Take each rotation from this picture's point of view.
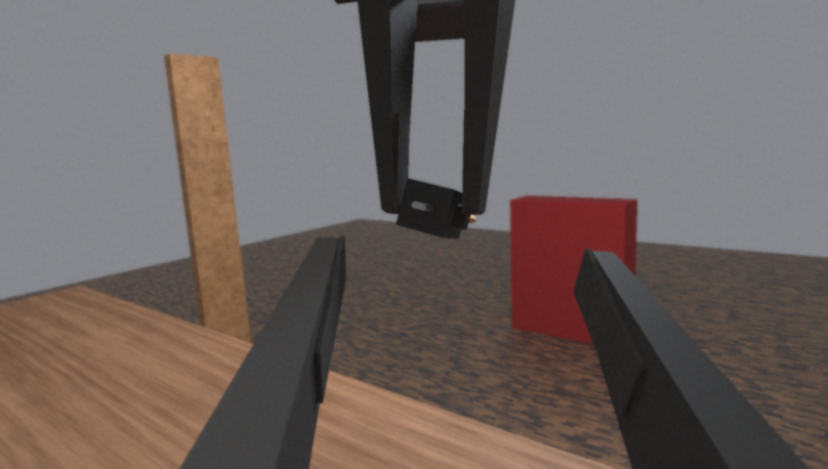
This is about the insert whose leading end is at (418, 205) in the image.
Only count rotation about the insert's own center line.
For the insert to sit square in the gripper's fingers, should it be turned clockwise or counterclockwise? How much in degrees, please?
14.1° counterclockwise
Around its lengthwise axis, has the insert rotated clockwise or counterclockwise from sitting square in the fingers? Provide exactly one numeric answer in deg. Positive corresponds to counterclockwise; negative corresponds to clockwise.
-14.1
